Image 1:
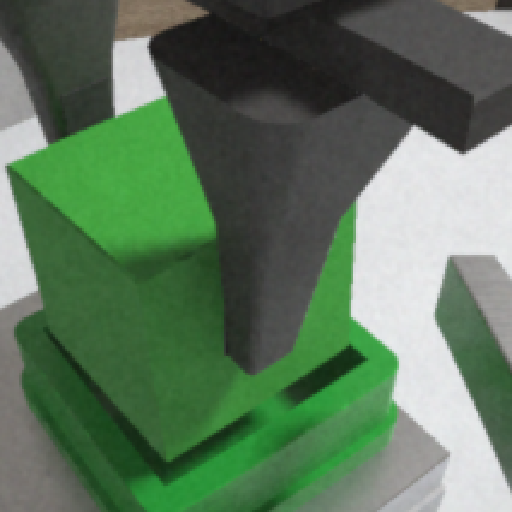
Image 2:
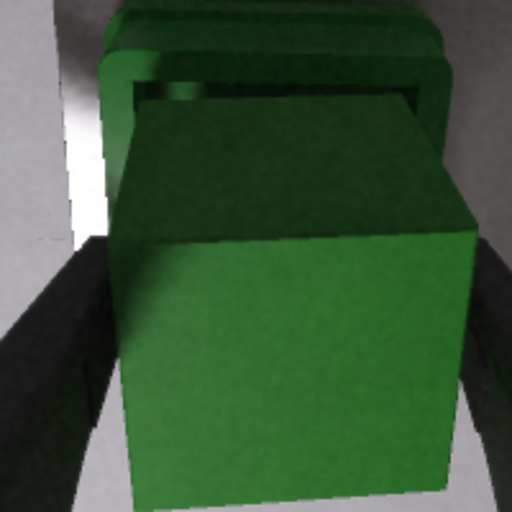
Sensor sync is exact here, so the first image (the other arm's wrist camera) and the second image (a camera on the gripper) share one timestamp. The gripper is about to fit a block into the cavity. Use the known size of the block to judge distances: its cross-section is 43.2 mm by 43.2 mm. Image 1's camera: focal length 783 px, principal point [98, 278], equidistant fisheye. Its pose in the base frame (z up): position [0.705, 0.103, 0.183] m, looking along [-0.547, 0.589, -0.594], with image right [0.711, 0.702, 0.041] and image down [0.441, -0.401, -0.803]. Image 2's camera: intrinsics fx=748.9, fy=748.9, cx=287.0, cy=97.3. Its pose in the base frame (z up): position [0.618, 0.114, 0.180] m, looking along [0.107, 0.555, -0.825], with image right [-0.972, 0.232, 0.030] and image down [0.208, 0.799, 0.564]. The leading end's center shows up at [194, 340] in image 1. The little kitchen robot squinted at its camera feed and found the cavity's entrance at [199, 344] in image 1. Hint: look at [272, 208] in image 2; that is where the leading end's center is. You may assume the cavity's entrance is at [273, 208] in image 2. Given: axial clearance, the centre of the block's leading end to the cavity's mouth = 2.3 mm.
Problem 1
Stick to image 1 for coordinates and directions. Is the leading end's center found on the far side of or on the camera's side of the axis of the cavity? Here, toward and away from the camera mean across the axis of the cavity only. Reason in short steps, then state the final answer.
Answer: Image 1: leading end at [194, 340], cavity at [199, 344]
Image 2: leading end at [272, 208], cavity at [273, 208]
Let g be the gap along the axis, d the offset away from image 1's camera, and s the offset to the right in image 1
s ≈ -1.0 mm
In image 1 it looks 0.9 mm out along the axis: 0.67 g + 0.74 d = 0.9
In image 2 it looks -0.2 mm across the axis (right is positive): 0.81 d - 0.58 s = -0.2
Solving: g = 2.4 mm, d = -1.0 mm
Answer: Camera's side

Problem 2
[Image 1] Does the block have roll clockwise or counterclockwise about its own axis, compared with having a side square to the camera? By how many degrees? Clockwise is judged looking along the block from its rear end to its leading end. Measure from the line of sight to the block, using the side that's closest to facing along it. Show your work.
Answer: Across its leading end, its midline runs from [105, 391] to [274, 293]
Square to the camera, that would run from [90, 351] to [298, 328]
So it's rolled about 32° counterclockwise
Answer: Counterclockwise, 32 degrees

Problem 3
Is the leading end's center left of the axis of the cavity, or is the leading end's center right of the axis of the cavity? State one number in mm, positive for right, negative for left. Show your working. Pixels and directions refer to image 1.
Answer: Leading end at [194, 340], cavity at [199, 344]
Gap along the axis ≈ 2.3 mm
Pushed straight in, it lands at [195, 348]
Its miss has a component of 4.9 px left
Scale that way ≈ 4.93 px/mm
Offset = 4.9 / 4.93 = 1.0 mm
Answer: -1.0

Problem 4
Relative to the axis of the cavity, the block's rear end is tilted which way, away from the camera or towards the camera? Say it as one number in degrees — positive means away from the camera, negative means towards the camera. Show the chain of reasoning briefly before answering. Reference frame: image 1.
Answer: If it were straight, the block would be seen about 43° from end-on
It's seen about 45° from end-on
Its rear end leans 45 - 43 = 2° away from the camera, so its leading end points towards the camera
Answer: +2

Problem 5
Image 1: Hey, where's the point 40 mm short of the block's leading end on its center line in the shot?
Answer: [174, 171]

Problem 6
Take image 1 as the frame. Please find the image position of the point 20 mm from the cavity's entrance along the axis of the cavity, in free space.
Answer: [194, 271]

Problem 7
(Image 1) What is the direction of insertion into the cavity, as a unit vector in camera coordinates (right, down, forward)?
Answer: [0.14, 0.73, 0.67]

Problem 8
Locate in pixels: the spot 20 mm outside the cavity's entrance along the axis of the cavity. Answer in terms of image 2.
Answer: [276, 274]

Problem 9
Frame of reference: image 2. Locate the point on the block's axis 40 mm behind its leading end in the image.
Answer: [293, 370]

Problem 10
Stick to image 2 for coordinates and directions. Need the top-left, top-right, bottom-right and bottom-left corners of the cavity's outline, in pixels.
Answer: [132, 80], [419, 86], [394, 317], [143, 316]

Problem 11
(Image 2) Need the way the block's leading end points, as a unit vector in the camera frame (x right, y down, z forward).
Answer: [-0.09, -0.38, 0.92]

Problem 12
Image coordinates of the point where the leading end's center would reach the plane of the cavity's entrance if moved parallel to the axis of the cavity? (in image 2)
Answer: [272, 201]

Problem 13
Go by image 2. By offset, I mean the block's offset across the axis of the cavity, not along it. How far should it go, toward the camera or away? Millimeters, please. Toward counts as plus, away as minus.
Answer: -1.3 mm

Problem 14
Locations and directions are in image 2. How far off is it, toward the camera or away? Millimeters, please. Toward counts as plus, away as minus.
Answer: +1.3 mm
